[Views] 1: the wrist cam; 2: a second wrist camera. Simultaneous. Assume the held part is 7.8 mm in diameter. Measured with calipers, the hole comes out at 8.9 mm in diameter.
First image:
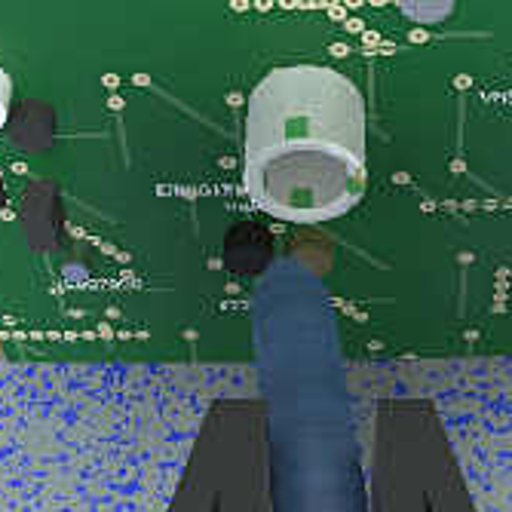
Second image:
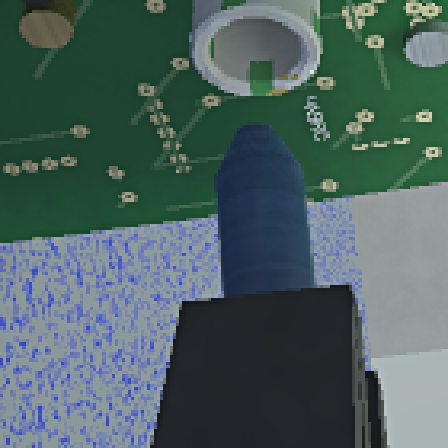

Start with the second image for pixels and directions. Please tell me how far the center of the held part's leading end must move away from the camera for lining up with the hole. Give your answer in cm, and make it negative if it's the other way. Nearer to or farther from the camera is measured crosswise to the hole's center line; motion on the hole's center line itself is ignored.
0.18
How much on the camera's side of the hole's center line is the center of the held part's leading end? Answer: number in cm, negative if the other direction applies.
0.18
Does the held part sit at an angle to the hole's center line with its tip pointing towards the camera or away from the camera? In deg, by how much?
6° towards
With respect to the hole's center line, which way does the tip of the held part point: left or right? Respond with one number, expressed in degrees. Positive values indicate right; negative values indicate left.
-5
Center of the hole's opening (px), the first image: (305, 184)
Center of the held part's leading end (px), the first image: (285, 268)
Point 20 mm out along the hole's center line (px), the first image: (303, 342)
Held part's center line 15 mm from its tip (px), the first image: (303, 392)
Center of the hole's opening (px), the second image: (255, 55)
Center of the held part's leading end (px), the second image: (255, 134)
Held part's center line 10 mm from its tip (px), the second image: (263, 230)
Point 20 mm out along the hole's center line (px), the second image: (251, 221)
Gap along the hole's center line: 1.16 cm
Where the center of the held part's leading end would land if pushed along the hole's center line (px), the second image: (257, 41)
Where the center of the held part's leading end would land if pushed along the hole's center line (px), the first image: (288, 180)
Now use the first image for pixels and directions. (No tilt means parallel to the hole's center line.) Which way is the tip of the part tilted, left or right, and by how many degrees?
Left, 7 degrees
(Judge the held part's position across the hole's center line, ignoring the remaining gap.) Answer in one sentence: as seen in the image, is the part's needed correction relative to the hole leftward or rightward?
Its needed correction is rightward.
